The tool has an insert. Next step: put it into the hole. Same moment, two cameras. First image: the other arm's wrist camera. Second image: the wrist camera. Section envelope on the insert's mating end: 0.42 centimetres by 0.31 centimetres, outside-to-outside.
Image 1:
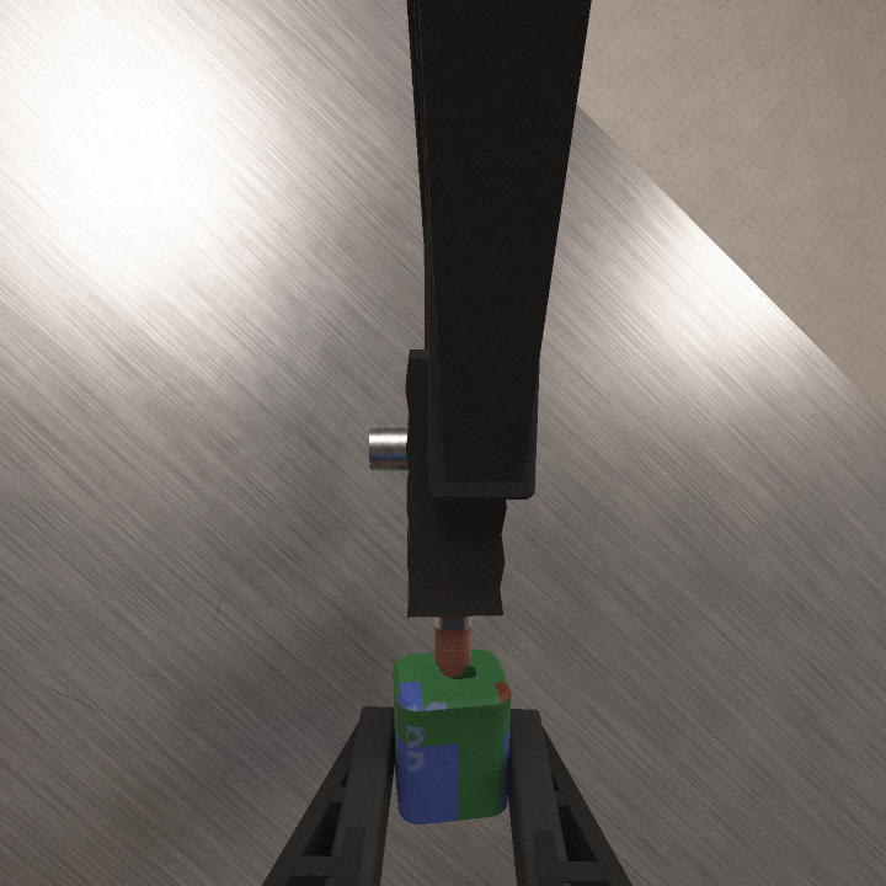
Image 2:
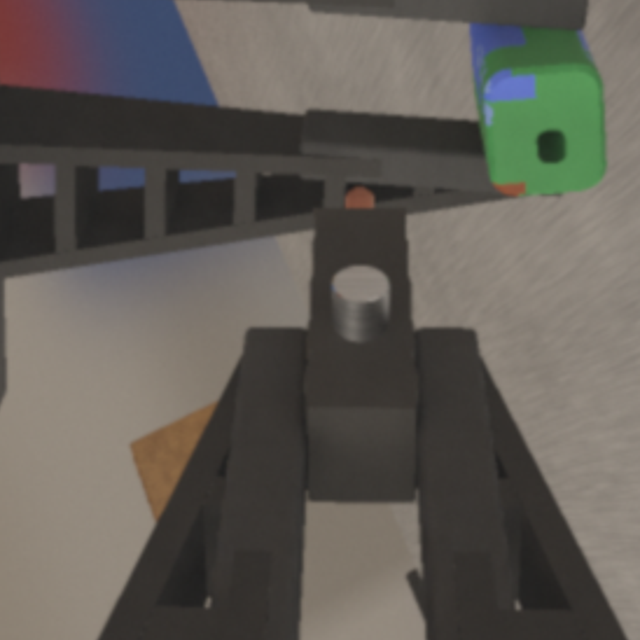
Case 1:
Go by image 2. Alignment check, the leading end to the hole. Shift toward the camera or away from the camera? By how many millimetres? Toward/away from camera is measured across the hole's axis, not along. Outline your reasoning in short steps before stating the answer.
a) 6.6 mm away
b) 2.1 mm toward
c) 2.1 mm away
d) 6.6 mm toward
Image 2: leading end at (359, 197), hole at (551, 146)
Image 1: leading end at (452, 672), hole at (461, 672)
Let g be the gap along the axis, d the offset away from image 2's camera, and s the offset to the right in image 2
s ≈ -23.1 mm
In image 2 it looks 0.0 mm out along the axis: 0.52 g + 0.84 d + 0.12 s = 0.0
In image 1 it looks 0.0 mm out along the axis: 0.83 g + 0.13 d + 0.54 s = 0.0
Solving: g = 16.1 mm, d = -6.6 mm
=> a
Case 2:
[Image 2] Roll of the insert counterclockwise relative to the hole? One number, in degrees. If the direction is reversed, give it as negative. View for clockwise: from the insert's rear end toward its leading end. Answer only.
-5
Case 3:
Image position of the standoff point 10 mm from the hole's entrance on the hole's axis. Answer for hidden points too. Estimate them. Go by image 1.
(462, 616)
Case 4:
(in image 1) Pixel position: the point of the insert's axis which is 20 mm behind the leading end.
(453, 513)
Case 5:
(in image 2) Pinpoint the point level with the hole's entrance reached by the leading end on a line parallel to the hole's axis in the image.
(359, 125)
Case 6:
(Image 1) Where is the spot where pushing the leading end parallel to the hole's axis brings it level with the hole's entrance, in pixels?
(451, 785)
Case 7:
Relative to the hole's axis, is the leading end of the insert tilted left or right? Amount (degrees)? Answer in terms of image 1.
0 degrees
